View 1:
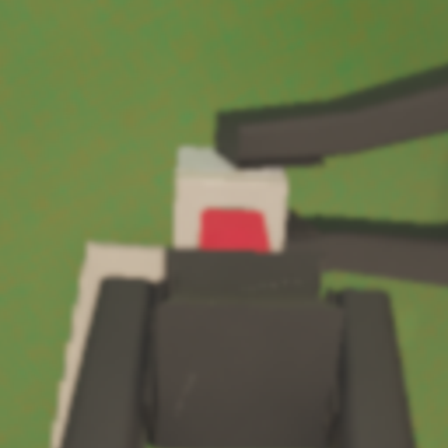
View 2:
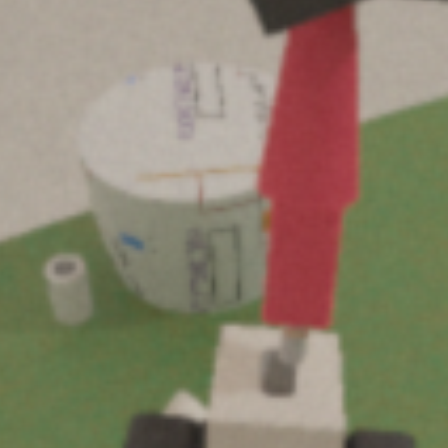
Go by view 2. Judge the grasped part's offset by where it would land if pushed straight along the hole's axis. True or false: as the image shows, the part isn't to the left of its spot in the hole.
True
